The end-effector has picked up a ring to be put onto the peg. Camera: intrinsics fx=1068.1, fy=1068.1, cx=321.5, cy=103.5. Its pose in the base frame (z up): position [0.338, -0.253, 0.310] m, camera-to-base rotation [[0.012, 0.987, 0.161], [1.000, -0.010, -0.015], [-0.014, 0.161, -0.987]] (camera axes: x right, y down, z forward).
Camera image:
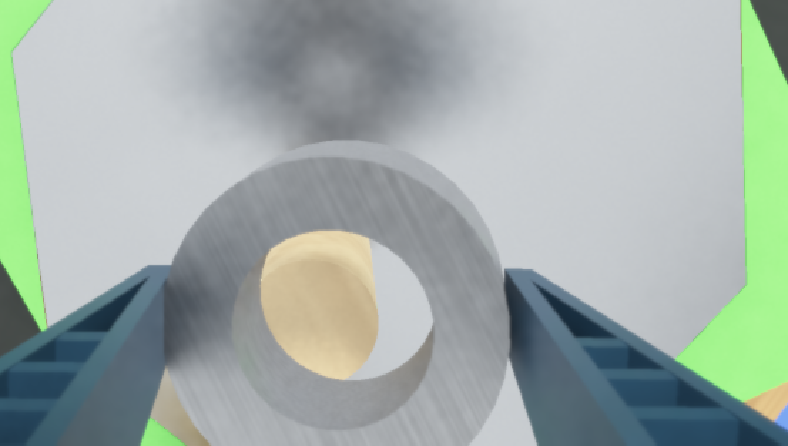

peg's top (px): (311, 324)
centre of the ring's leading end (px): (348, 293)
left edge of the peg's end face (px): (244, 322)
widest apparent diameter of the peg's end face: 134 px
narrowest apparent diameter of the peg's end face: 127 px
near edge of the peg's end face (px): (312, 259)
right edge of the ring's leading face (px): (504, 301)
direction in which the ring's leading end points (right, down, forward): [0.13, -0.08, 0.99]
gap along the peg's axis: 32.4 mm
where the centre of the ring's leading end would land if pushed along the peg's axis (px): (345, 215)
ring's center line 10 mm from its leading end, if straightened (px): (349, 326)

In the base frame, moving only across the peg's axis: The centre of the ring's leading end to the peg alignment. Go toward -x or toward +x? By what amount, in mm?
15.9 mm +x

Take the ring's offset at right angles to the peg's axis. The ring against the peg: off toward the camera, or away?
toward the camera

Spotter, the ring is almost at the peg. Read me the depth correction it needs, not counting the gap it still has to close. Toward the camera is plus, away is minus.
-16.1 mm

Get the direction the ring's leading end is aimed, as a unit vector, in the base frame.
[0.09, 0.12, -0.99]

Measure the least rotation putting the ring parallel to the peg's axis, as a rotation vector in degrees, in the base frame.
[-7, 5, 0]

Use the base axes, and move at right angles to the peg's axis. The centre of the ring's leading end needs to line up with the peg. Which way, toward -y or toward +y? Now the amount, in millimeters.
5.0 mm -y

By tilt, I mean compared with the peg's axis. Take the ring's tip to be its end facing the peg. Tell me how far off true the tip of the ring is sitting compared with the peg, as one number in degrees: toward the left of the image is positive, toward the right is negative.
-7°

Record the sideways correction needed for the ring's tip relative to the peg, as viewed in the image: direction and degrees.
Left, 7°

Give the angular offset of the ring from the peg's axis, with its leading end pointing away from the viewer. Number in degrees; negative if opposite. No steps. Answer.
+5

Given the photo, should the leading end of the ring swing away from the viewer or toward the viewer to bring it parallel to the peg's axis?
toward

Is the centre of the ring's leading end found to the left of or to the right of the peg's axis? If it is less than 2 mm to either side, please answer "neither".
right

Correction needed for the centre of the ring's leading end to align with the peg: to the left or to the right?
left
